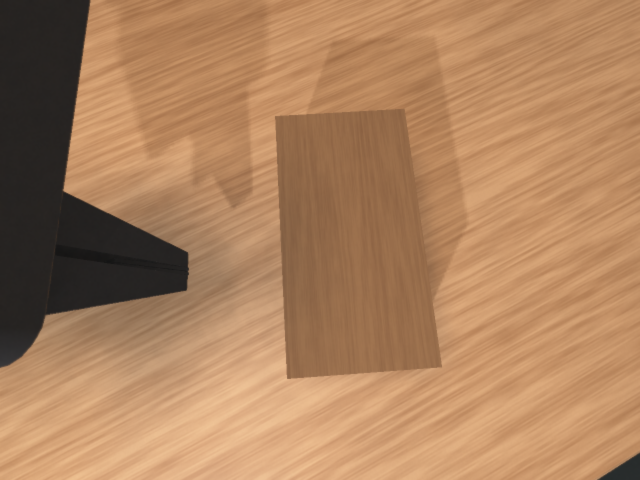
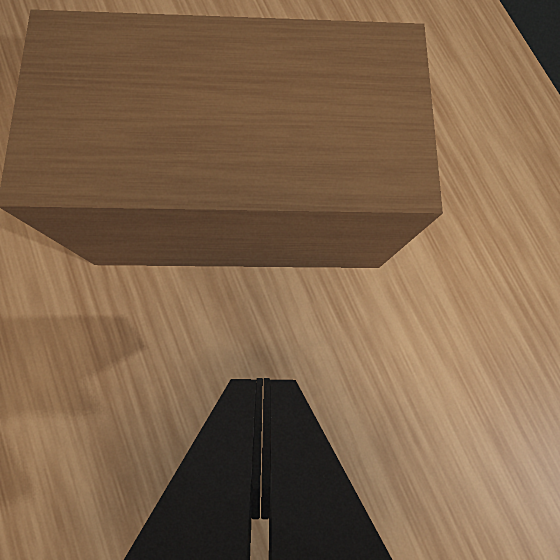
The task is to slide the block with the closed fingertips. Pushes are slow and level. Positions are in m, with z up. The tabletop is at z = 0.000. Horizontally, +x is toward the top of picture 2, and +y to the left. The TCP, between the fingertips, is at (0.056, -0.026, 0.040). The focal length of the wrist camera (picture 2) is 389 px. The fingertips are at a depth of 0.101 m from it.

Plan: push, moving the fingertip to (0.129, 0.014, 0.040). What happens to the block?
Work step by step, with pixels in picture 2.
The push goes from (263, 391) to (129, 134).
In picture 2, it goes mostly up.
The center of mass is at (235, 161). Projected to the push's height, it's at (232, 139).
The push's line passes left of the center of mass.
Pushing up, left of the center of mass, turns it clockwise.
Answer: It slides, and turns clockwise by about 30° (seen from above).
